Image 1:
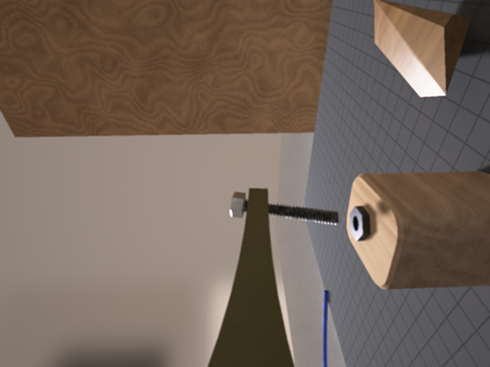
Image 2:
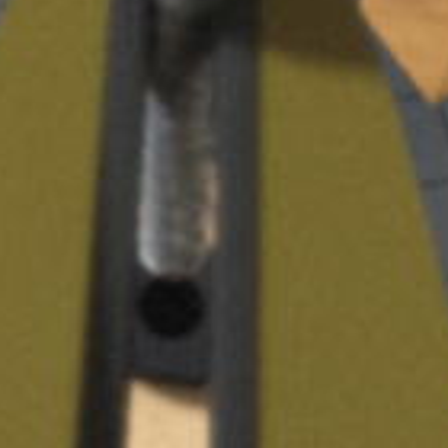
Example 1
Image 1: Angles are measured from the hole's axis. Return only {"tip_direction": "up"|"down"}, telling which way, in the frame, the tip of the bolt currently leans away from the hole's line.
{"tip_direction": "down"}
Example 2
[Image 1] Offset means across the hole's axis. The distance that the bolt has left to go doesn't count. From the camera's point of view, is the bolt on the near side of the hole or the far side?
The far side.
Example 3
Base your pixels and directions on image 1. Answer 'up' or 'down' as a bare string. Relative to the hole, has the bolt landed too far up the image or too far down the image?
up
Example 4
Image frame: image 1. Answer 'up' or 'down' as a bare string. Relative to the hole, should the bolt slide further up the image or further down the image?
down
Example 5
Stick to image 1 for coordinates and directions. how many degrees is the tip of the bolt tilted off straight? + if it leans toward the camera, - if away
+5°
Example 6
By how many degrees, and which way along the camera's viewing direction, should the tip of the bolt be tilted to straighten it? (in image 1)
5° away from the camera
